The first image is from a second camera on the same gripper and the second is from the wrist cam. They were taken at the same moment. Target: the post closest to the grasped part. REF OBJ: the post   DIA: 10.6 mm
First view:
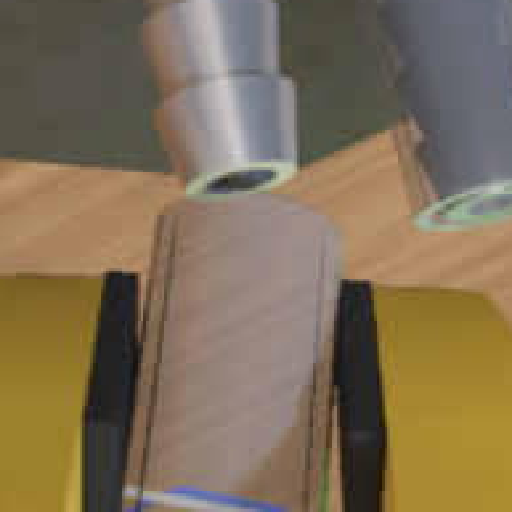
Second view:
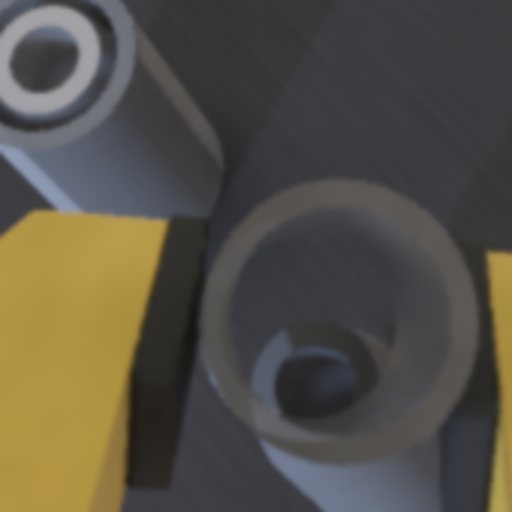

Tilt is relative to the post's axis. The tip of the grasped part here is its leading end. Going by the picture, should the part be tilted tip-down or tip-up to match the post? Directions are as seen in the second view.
tip-down
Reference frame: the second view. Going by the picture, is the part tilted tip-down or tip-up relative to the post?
tip-up
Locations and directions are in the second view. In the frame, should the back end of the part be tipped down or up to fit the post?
up
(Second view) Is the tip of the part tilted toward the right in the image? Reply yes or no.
no
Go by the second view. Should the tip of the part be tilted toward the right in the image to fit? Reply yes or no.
yes
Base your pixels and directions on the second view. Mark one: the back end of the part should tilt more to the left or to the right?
left
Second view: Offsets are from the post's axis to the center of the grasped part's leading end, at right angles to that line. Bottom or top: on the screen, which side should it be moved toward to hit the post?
bottom
